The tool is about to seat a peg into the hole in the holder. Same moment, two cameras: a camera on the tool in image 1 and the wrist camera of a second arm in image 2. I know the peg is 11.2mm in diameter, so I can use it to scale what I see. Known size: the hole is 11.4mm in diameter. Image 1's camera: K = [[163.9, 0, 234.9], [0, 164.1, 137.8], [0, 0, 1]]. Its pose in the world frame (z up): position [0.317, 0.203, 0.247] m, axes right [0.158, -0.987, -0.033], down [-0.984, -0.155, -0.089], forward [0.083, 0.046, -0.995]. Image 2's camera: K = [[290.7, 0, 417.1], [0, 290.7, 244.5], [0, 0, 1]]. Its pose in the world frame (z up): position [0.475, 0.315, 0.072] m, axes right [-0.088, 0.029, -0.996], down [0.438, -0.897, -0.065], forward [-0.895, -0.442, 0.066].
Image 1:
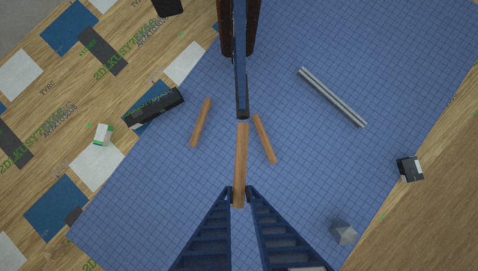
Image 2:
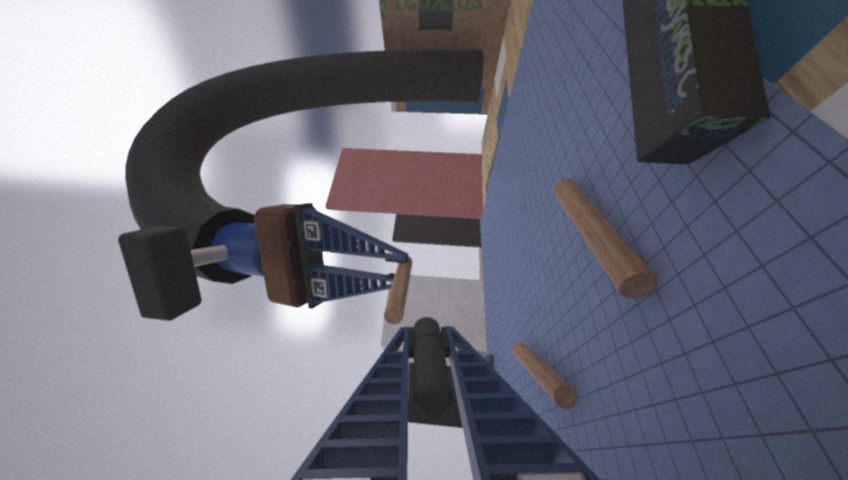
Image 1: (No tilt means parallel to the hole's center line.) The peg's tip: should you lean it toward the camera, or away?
away
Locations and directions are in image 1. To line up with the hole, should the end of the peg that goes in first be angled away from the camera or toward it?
away
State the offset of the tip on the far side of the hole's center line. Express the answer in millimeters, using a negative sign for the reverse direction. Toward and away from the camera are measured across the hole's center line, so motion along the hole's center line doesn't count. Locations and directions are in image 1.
-18.3
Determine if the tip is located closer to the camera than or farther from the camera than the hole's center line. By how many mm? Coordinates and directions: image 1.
closer, 18.3 mm
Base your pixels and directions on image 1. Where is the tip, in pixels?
x=243, y=123
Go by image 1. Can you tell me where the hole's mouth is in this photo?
x=243, y=117
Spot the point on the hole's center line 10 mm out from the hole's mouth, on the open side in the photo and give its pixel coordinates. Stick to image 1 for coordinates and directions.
x=243, y=126
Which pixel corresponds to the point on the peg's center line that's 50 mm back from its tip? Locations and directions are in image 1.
x=239, y=177
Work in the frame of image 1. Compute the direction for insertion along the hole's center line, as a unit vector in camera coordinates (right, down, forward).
[-0.04, -0.98, 0.19]
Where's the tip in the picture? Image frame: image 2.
x=393, y=316
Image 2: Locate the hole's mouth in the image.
x=426, y=328
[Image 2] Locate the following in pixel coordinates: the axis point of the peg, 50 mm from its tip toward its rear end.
x=402, y=276
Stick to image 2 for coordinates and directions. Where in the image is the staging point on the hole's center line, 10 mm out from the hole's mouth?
x=425, y=319
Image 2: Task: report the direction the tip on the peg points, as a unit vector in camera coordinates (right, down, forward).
[-0.06, 0.36, -0.93]
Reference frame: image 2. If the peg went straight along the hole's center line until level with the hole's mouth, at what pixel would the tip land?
x=392, y=326
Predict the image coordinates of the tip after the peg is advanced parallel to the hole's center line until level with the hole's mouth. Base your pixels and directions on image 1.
x=242, y=111
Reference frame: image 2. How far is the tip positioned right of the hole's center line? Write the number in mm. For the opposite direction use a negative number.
-18.3
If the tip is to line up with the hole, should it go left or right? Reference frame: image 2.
right
